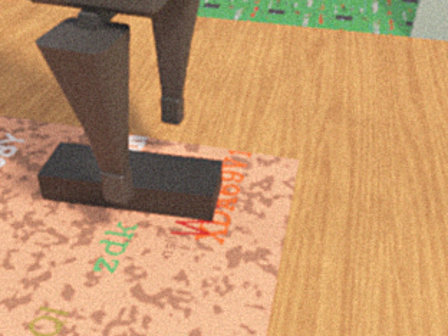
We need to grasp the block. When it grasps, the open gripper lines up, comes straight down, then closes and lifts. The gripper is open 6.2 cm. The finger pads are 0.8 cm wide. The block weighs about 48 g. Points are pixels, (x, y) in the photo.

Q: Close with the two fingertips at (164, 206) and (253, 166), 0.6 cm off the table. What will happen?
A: A finger hits the block on the way in.
